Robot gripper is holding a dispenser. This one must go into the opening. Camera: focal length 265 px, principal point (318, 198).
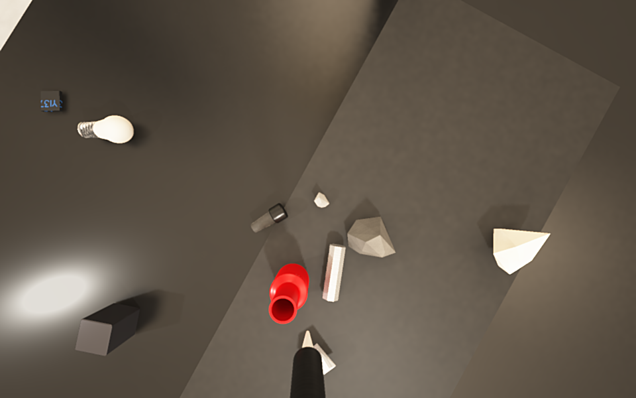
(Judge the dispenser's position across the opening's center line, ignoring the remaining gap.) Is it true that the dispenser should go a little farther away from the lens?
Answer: No

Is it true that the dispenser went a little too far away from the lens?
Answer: Yes
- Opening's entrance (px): (282, 309)
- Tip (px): (307, 332)
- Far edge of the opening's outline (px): (280, 321)
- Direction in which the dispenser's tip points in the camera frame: [-0.04, 0.00, 1.00]
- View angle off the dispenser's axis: 27°
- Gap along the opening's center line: 13.7 mm
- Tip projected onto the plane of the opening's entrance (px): (308, 323)
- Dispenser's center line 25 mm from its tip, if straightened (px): (306, 351)
